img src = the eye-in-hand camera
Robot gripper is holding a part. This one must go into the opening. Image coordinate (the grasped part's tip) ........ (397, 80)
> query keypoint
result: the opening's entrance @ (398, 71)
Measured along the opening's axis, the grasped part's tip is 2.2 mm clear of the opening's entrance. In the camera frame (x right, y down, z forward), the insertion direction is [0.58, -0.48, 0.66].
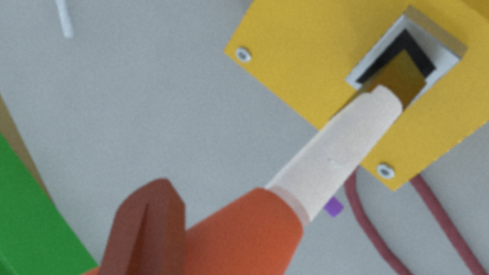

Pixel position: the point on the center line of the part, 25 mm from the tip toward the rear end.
(329, 154)
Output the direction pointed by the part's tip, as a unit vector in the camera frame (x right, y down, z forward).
[0.70, -0.53, 0.49]
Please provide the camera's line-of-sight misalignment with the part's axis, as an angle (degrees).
51
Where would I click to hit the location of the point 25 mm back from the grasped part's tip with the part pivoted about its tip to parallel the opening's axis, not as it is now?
(350, 154)
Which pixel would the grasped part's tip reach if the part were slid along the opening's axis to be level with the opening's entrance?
(401, 74)
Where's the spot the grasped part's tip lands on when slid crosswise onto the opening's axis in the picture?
(394, 76)
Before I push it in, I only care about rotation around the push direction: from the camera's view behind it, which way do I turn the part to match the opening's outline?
Counterclockwise
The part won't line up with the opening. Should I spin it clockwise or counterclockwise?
Spin it 3° counterclockwise.
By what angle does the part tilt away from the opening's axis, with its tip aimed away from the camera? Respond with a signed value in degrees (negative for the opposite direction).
-10
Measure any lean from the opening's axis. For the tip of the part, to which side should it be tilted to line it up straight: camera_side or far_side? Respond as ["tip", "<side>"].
["tip", "far_side"]
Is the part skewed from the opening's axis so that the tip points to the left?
no
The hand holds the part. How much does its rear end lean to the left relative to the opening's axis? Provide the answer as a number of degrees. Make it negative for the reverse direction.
7
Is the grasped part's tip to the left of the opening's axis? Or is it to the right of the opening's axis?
right
